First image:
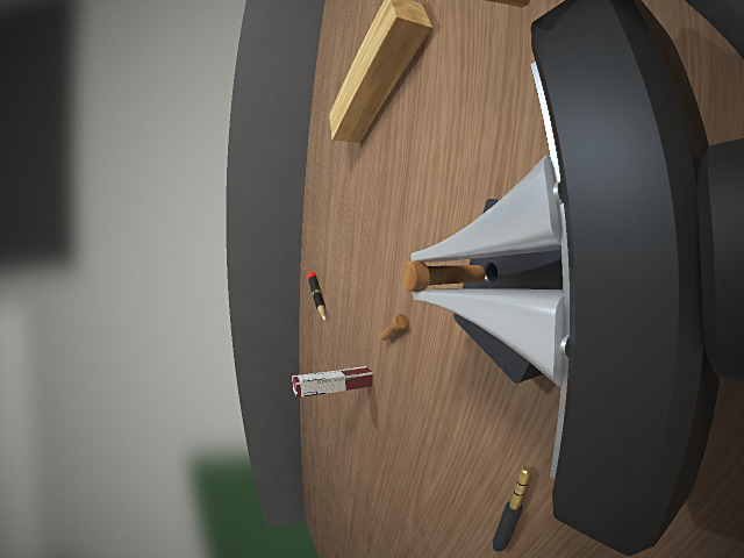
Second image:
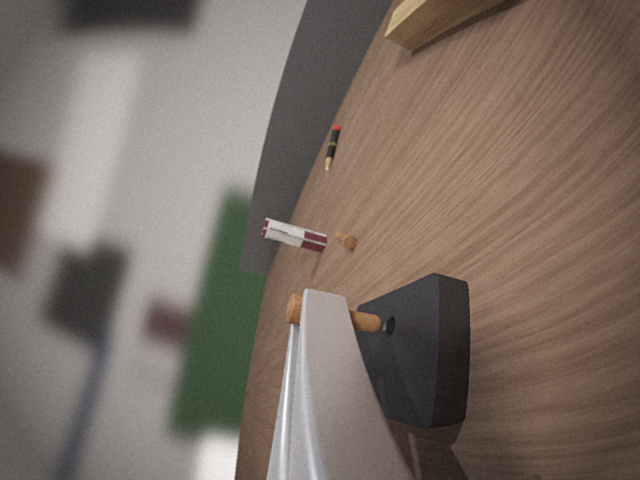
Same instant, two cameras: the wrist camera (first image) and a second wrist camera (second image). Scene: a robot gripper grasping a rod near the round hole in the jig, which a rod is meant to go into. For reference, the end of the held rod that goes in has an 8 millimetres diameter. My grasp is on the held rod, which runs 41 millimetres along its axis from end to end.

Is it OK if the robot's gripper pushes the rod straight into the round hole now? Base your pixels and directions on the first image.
Yes. It's lined up and straight, so slide it straight in.
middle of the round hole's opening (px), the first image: (490, 272)
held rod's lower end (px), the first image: (483, 273)
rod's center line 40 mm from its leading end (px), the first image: (410, 276)
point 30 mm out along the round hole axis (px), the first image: (439, 275)
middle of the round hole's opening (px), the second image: (389, 326)
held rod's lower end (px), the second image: (380, 324)
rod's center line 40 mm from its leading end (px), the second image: (291, 308)
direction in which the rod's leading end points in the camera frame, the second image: [0.94, 0.26, 0.22]
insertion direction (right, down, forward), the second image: [0.94, 0.26, 0.22]
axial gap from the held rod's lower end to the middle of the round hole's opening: 5 mm
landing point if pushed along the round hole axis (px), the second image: (389, 326)
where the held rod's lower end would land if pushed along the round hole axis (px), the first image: (490, 272)

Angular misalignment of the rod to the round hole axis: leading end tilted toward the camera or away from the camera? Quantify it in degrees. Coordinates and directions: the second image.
0.0°

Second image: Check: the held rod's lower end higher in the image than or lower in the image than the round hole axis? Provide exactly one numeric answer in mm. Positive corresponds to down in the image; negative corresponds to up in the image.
0
